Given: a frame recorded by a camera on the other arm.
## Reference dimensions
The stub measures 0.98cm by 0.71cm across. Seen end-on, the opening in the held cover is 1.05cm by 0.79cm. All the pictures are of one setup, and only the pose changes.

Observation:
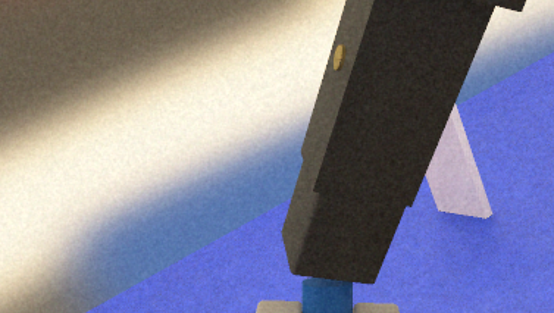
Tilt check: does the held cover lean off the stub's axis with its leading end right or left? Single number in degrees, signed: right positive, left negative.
-16.5

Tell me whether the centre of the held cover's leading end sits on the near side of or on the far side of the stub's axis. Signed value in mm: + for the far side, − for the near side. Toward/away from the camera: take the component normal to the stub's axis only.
0.0

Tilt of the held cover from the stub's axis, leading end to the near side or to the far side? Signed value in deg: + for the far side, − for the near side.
21.2

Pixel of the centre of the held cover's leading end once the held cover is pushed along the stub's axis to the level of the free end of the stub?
(327, 281)

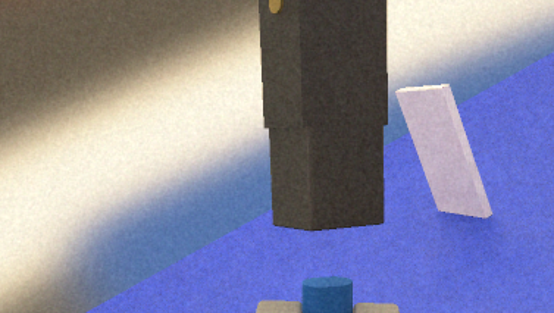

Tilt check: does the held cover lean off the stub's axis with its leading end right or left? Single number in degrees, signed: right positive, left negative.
1.4

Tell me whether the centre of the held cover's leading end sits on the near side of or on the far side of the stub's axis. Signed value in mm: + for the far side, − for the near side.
-1.4

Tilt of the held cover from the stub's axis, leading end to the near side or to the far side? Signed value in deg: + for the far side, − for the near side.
-5.3

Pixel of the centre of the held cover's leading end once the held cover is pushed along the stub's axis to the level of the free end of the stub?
(328, 283)

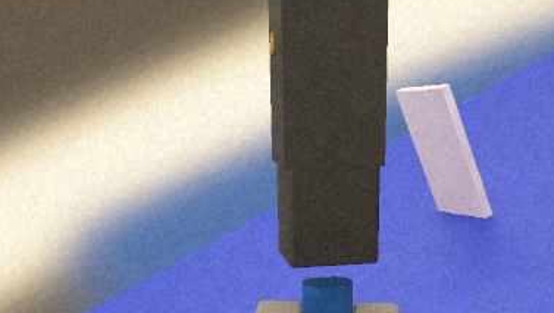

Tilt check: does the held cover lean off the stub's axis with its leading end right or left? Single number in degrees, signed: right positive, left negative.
0.0

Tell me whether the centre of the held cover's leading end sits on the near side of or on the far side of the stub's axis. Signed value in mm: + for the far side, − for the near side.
0.0

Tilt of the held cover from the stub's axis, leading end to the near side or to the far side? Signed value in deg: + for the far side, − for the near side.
0.0

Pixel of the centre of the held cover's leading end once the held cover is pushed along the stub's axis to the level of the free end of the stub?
(327, 281)

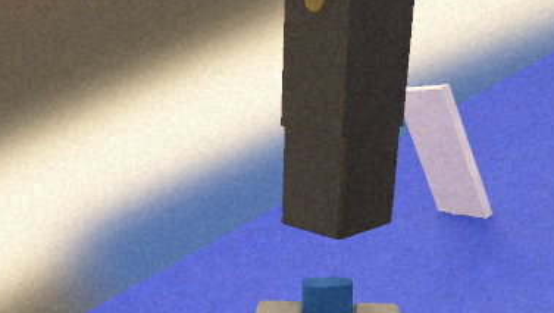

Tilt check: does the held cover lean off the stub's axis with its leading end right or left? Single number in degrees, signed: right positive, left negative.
-3.3

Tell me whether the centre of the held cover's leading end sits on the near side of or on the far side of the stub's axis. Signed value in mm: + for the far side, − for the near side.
-2.2

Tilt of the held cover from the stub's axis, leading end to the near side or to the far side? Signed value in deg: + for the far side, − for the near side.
5.3

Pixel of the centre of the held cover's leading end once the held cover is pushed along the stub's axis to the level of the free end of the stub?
(337, 284)
